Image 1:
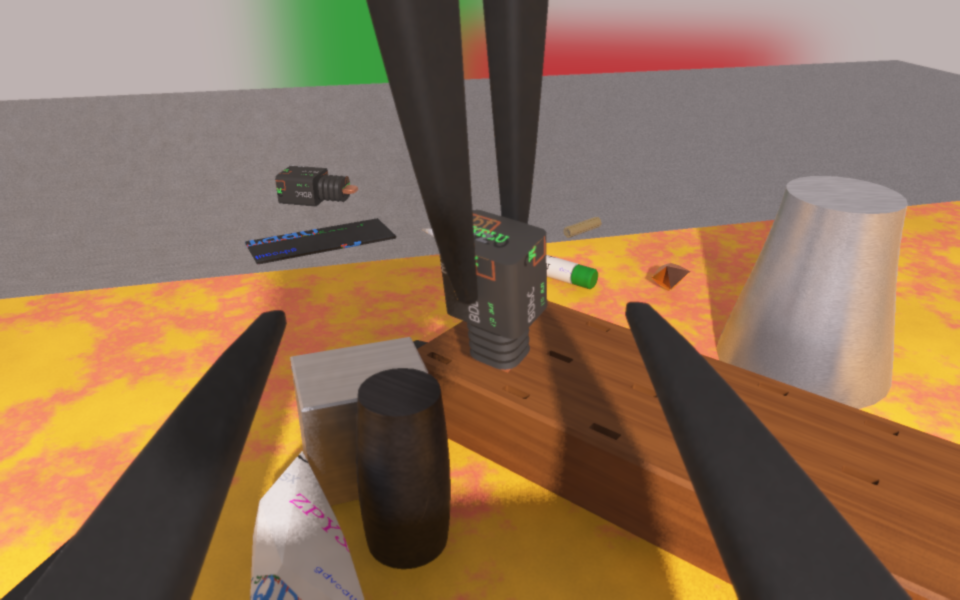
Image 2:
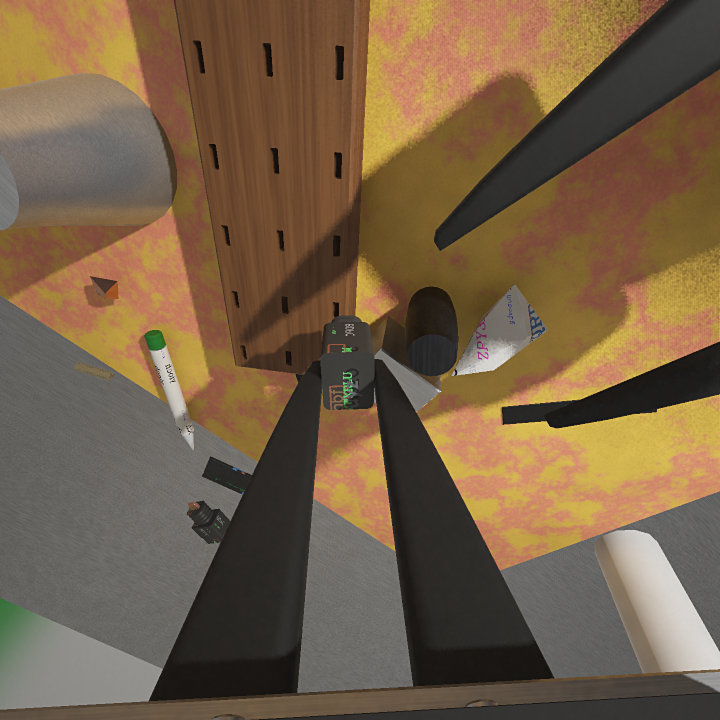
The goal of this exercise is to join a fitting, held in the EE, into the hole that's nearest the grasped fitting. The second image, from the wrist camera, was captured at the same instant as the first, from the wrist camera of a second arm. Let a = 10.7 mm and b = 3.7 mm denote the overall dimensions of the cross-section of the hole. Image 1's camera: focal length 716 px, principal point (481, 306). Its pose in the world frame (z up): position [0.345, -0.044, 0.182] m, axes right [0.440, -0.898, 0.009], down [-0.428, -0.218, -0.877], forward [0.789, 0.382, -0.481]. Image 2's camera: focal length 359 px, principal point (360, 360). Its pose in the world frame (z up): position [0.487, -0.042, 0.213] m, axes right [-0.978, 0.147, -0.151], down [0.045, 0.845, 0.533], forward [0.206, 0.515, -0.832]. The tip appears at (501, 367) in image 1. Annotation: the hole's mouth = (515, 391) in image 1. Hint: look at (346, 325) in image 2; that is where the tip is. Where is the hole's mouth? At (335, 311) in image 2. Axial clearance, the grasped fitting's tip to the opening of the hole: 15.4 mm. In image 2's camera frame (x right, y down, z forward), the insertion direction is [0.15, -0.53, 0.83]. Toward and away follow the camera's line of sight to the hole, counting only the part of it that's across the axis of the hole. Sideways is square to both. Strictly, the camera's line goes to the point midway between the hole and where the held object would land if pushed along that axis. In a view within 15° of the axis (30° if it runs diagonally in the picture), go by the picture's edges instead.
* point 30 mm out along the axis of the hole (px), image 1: (518, 320)
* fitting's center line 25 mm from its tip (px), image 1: (497, 311)
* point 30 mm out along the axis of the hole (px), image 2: (323, 336)
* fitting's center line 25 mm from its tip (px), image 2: (347, 348)
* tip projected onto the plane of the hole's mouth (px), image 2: (351, 313)
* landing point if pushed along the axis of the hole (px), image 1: (500, 403)
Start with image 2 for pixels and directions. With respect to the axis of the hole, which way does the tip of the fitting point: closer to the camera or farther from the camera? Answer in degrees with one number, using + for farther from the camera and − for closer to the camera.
6
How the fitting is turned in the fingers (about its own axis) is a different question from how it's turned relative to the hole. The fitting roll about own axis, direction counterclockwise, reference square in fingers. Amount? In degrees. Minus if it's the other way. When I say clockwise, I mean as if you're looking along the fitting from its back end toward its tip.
0
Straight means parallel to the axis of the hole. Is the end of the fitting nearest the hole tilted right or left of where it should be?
left
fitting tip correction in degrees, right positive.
9
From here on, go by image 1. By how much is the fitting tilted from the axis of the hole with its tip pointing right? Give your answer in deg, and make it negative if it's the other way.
4
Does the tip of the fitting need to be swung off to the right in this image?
No.
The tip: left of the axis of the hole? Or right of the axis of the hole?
left
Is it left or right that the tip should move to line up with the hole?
right
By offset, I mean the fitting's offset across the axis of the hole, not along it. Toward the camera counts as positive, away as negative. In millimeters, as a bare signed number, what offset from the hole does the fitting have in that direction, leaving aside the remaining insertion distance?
7.4
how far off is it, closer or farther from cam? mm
closer, 7.4 mm
